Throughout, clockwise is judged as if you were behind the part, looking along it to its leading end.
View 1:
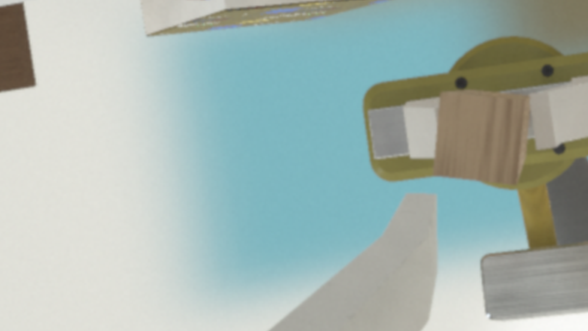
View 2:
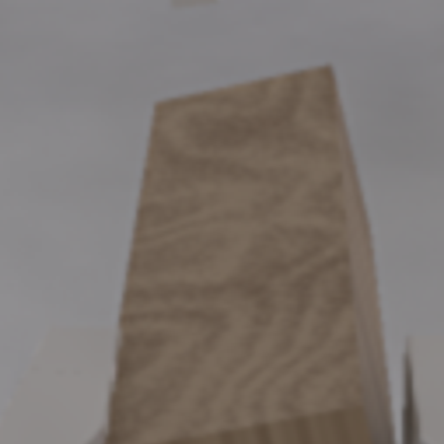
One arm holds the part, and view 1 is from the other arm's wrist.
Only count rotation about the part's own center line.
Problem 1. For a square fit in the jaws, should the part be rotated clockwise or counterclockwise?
clockwise
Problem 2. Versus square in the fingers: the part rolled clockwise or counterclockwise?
counterclockwise
